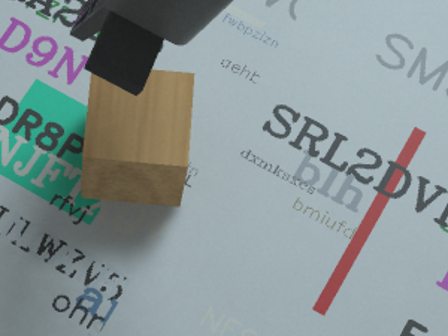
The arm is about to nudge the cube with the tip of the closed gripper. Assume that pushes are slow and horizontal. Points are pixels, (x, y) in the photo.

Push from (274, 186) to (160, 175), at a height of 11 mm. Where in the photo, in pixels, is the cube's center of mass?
(136, 136)

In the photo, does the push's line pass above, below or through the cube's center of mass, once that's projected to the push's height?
Below it

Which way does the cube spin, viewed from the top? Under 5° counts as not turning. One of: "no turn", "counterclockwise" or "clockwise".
clockwise
